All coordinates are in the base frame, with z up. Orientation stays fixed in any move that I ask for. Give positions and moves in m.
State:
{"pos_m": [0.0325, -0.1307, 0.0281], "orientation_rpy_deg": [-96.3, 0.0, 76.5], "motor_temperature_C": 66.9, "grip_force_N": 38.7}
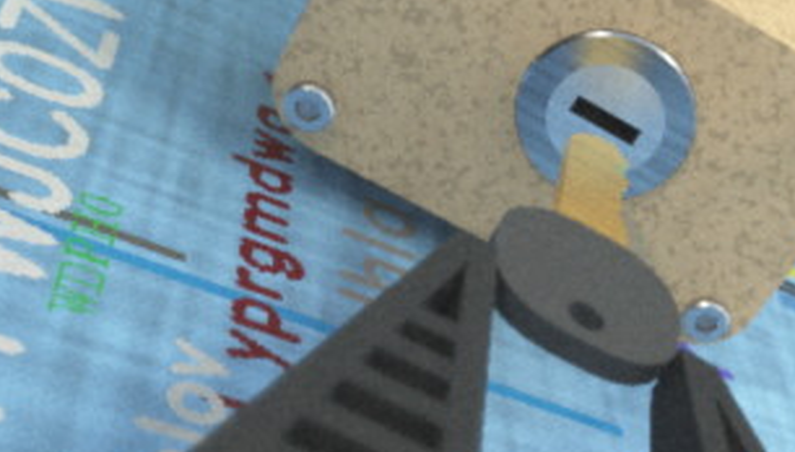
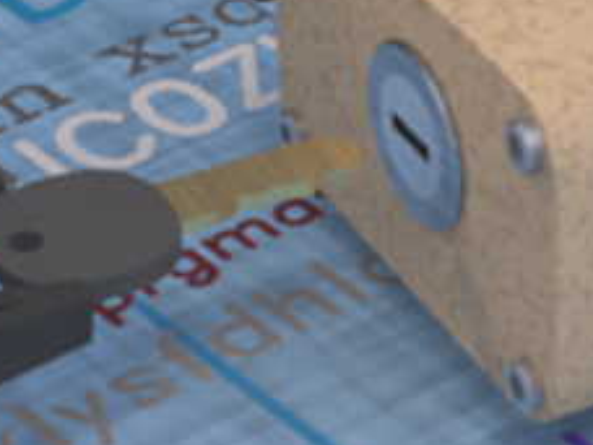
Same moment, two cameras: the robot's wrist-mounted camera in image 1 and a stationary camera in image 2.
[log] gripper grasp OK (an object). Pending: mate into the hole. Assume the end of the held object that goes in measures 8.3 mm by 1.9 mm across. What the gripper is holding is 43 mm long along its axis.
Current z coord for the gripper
0.0281 m
